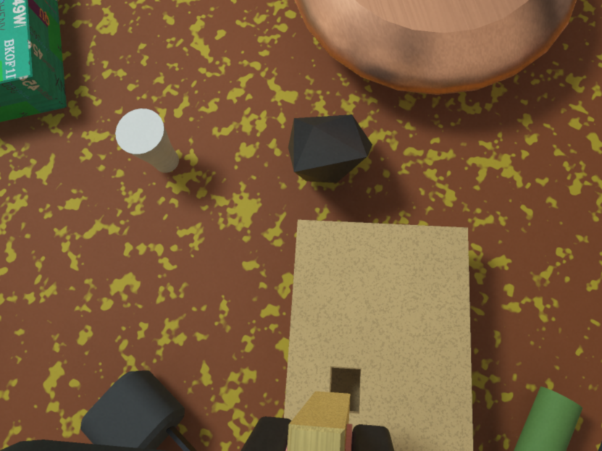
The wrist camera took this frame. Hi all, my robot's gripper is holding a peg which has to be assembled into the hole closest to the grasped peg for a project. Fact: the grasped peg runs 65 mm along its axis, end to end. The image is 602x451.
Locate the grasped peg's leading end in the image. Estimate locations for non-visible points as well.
[331, 418]

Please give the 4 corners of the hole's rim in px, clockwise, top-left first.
[331, 367], [361, 369], [359, 413], [329, 411]

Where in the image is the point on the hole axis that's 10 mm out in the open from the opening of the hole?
[345, 391]

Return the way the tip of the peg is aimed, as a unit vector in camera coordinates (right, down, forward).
[0.08, 0.28, 0.96]

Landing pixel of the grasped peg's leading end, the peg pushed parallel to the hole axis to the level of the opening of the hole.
[333, 408]

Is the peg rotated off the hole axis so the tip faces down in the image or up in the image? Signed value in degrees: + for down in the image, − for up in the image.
-2

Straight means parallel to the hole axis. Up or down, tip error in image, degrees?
Up 2°

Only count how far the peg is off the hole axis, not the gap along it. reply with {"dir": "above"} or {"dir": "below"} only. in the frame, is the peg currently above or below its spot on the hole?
{"dir": "below"}

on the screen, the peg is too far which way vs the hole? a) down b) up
a

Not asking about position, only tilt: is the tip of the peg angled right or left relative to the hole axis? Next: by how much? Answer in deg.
right, 1 deg

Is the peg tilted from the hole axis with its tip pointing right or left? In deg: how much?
right, 1 deg

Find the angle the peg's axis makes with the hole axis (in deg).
2 deg
